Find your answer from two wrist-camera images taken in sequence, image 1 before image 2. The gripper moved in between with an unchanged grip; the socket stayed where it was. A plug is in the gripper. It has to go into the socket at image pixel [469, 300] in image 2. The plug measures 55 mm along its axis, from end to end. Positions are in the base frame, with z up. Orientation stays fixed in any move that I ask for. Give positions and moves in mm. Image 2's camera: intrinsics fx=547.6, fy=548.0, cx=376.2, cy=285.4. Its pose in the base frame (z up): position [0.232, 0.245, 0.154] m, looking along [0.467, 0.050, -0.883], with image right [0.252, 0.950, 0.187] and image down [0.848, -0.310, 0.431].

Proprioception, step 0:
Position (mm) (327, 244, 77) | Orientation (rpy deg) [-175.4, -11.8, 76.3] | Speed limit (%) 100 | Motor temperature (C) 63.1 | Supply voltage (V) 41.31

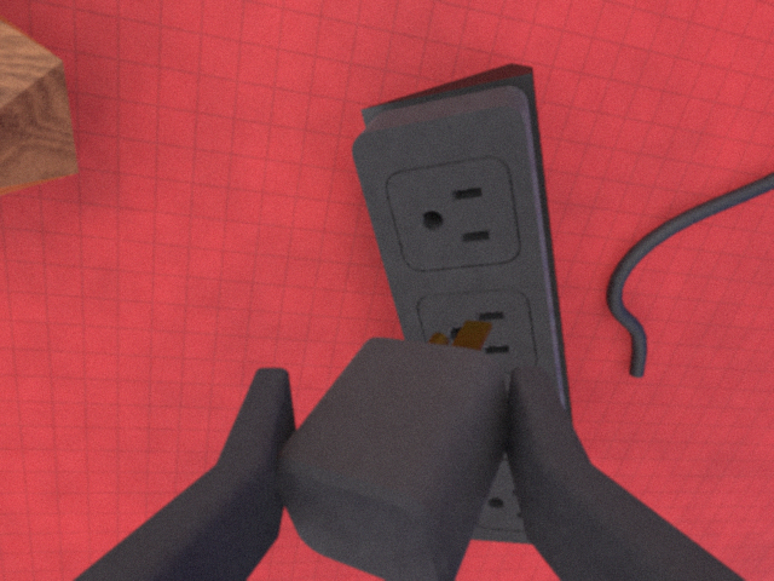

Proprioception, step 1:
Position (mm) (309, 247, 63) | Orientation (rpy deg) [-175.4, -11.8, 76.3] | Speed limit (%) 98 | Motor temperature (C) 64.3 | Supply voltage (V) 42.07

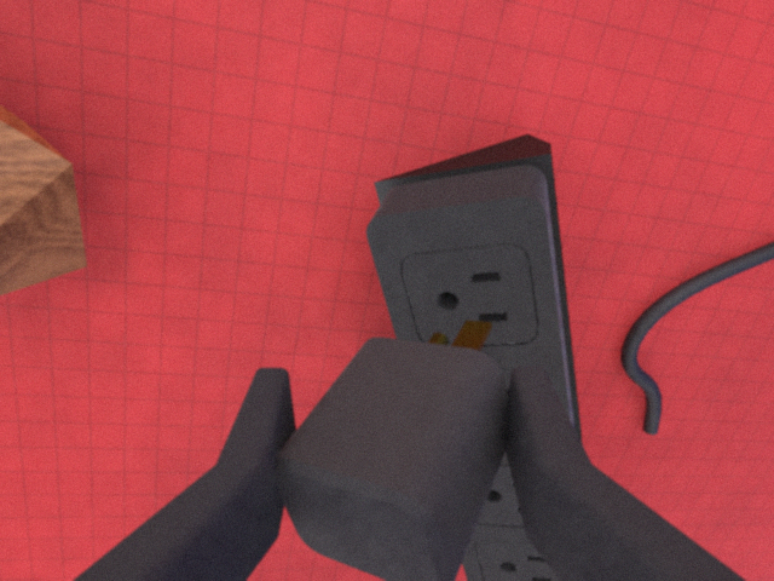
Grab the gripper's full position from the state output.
(309, 247, 63)
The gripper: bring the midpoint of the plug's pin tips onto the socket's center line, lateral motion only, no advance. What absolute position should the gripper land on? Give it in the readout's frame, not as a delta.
(307, 247, 63)
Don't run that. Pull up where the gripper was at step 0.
(327, 244, 77)
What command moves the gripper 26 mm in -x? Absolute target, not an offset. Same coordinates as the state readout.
(283, 247, 63)
